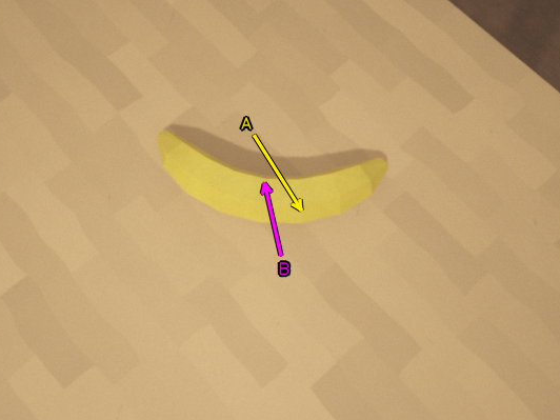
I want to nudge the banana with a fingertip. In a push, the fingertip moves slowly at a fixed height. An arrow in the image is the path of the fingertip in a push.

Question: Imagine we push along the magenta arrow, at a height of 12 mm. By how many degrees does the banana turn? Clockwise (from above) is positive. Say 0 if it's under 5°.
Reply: 0

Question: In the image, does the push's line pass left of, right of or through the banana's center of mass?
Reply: Through it

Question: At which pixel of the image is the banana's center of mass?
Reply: (265, 185)

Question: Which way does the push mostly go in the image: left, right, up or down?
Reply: up
